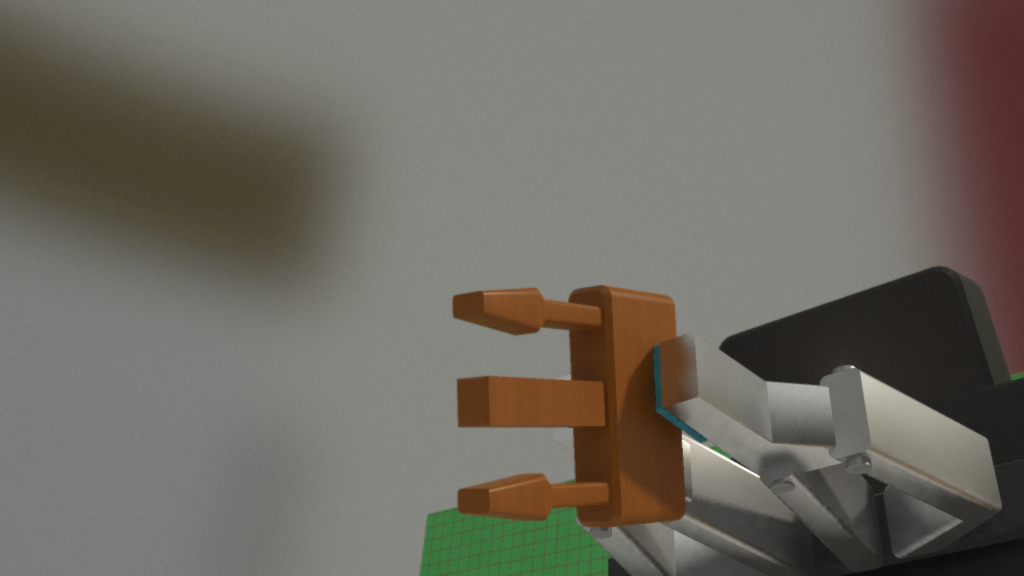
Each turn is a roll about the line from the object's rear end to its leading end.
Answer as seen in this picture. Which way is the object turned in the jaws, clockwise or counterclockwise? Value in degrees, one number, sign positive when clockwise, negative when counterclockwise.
12
